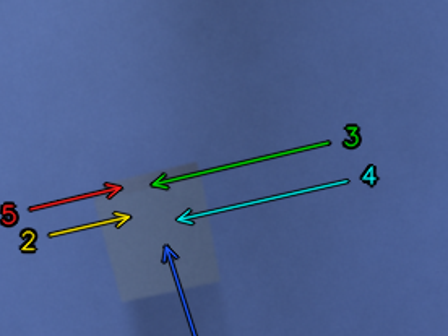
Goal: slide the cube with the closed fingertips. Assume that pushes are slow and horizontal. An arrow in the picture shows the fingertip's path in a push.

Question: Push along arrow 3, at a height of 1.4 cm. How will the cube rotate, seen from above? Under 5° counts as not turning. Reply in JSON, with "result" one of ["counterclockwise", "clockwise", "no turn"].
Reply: {"result": "counterclockwise"}

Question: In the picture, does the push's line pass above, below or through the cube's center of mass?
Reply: Above it

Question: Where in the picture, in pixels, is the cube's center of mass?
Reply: [160, 230]

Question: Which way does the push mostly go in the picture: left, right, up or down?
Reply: left

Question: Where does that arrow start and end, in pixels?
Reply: From [328, 142] to [153, 184]
